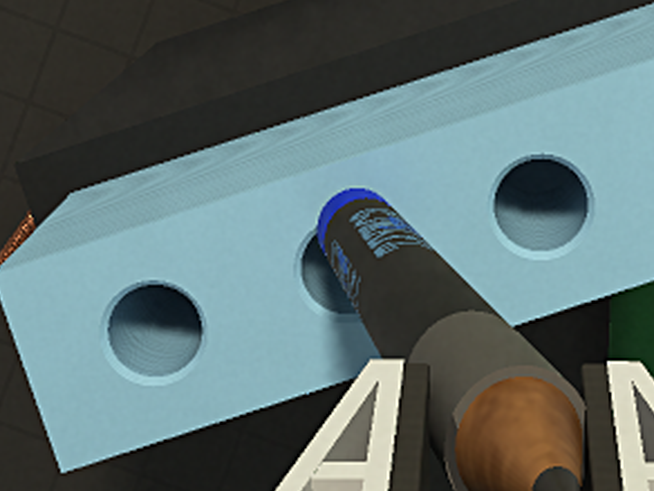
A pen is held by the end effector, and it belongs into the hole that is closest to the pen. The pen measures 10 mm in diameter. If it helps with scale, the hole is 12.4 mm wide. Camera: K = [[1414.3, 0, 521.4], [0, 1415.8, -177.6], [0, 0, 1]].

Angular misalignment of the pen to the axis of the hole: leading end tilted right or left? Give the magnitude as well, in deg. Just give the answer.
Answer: 9° left
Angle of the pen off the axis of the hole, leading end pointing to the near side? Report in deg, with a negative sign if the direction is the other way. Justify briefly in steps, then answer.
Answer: Leading end at (354, 226)
50 mm back along its center line: (414, 305)
If it were straight, that would be at (300, 405)
The difference has a component of 117.8 px to the near side
At about 10.37 px/mm, that's 117.8 / 10.37 = 11.4 mm
Its tail end leans asin(11.4 / 50) = 13° that way, so its leading end points to the far side
Final answer: -13
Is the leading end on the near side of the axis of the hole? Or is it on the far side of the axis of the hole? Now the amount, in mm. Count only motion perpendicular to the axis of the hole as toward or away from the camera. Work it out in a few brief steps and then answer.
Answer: Leading end at (354, 226), hole at (347, 270)
Gap along the axis ≈ 1.2 mm
Pushed straight in, it lands at (355, 223)
Its miss has a component of 47.7 px to the near side
Scale that way ≈ 7.56 px/mm
Offset = 47.7 / 7.56 = 6.3 mm
Final answer: 6.3 mm to the near side
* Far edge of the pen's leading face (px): (346, 257)
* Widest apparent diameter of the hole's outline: 95 px
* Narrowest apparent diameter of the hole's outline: 92 px
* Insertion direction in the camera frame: [-0.02, -0.05, 1.00]
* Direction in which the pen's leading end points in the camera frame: [-0.23, 0.12, 0.97]
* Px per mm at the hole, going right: 7.7
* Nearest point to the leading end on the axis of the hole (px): (346, 273)
